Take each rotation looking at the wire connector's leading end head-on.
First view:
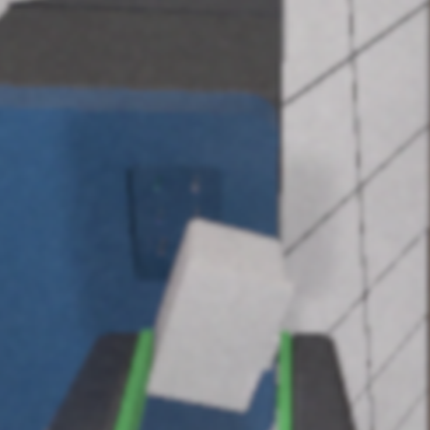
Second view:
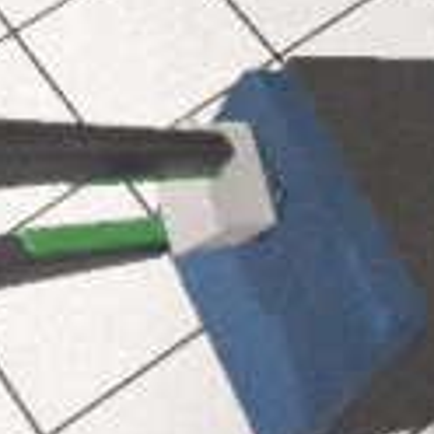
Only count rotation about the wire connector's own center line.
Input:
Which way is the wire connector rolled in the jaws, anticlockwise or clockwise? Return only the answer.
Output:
Anticlockwise
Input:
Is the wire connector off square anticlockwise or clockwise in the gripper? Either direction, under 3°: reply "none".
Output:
Anticlockwise
